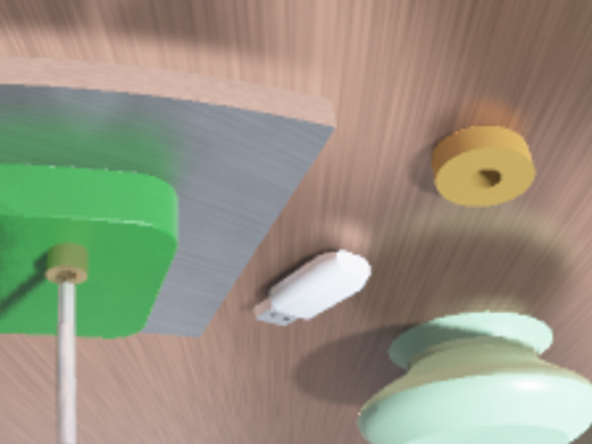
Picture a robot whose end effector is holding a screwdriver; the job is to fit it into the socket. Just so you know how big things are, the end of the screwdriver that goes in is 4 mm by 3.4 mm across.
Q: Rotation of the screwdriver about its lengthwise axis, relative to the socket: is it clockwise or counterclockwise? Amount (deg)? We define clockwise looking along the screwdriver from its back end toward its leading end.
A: Can't tell exactly from this view: somewhere between 18° clockwise and 49° counterclockwise. I'd look again from closer, or from another side.
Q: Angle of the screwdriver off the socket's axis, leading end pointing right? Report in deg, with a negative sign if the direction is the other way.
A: -3
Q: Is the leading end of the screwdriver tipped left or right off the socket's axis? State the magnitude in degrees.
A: Left, 3°
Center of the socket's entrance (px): [66, 275]
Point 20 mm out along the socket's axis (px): [61, 359]
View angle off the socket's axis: 62°
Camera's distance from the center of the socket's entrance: 14.8 cm
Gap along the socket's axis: 0.0025 m
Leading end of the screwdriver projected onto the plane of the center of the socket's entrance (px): [66, 275]
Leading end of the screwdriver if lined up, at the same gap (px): [66, 285]
